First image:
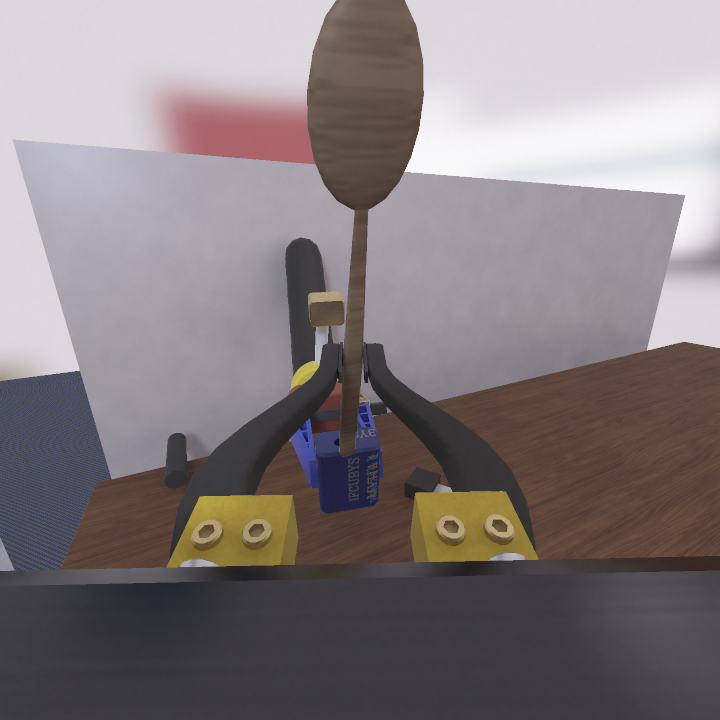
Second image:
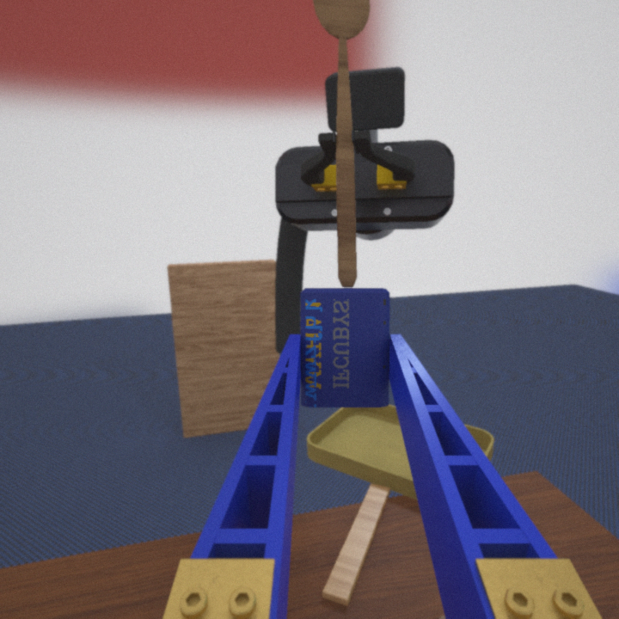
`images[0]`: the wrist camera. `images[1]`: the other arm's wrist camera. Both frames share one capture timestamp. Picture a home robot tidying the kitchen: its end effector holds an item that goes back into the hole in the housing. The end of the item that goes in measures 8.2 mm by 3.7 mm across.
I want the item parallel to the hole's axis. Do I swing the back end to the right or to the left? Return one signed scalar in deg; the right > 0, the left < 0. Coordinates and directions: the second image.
1

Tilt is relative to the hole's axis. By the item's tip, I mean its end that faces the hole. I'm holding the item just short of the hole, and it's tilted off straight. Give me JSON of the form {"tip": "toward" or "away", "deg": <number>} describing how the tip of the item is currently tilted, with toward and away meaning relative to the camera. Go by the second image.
{"tip": "toward", "deg": 13}

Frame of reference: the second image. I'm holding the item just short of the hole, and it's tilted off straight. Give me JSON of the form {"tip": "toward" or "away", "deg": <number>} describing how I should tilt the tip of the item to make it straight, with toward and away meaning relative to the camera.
{"tip": "away", "deg": 13}

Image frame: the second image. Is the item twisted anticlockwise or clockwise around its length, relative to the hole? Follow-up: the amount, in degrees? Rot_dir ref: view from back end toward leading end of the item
9° anticlockwise

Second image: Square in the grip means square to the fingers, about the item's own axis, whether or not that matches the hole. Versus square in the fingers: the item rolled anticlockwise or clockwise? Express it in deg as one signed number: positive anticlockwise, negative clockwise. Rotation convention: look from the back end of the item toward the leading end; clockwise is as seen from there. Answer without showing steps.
19

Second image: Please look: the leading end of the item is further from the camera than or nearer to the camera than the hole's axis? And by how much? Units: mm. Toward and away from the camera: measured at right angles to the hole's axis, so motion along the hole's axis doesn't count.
10.0 mm further

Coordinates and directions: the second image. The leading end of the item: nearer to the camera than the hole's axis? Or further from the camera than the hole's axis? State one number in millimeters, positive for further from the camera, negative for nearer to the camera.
10.0
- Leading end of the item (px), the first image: [346, 454]
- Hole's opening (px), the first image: [343, 441]
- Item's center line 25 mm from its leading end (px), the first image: [348, 424]
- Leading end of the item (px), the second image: [347, 286]
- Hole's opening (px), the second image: [349, 288]
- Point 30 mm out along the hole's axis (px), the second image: [350, 211]
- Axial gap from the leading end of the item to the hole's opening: 0.4 mm
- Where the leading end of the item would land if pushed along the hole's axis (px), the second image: [347, 287]
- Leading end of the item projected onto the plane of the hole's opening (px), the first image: [346, 455]
